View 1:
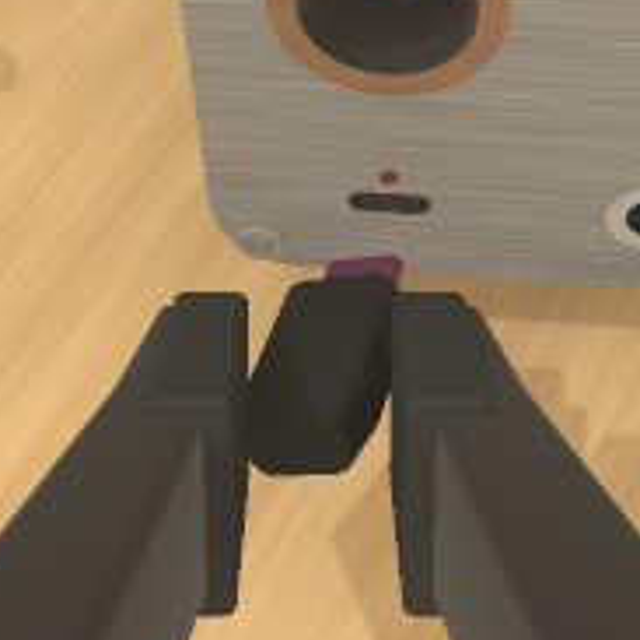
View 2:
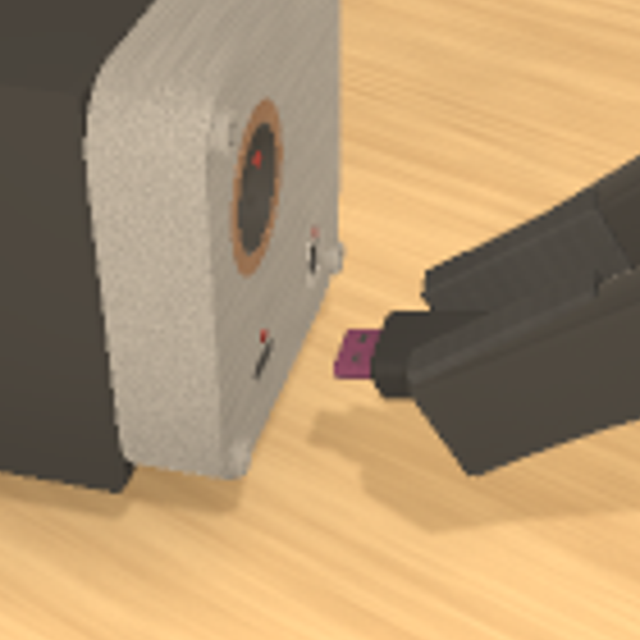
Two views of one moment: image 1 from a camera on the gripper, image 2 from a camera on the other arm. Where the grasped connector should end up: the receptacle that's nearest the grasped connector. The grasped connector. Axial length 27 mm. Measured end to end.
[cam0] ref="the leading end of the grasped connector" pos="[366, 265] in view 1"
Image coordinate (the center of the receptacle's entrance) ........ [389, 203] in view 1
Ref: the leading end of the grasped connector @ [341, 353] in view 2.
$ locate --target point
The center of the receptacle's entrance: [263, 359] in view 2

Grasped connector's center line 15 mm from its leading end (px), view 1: [330, 359]
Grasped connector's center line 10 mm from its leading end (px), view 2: [405, 355]
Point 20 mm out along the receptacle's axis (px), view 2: [395, 380]
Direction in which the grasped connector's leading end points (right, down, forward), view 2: [-0.88, -0.09, 0.46]
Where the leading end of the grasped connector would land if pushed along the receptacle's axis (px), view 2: [260, 340]
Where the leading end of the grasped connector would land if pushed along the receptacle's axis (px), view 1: [377, 176]

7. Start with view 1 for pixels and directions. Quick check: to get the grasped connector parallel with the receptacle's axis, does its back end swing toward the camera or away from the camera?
Away

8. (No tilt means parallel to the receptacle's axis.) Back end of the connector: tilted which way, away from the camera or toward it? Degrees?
Toward the camera, 14°

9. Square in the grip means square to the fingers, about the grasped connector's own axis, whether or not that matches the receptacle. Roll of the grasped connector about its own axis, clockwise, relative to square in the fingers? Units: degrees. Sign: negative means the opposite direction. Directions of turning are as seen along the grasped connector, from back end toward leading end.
-17

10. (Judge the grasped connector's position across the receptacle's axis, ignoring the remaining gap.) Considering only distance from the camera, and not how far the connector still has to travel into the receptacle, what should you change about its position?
Move it farther from the camera

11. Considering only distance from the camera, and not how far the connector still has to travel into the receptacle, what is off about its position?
It is too close to the camera

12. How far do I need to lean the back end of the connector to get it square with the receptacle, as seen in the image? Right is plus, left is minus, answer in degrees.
9°

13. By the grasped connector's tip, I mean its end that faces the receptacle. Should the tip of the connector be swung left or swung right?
It should be swung left.

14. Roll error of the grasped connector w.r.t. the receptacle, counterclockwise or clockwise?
Counterclockwise

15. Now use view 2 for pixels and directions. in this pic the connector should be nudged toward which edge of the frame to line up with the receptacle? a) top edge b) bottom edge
b

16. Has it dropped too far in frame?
No
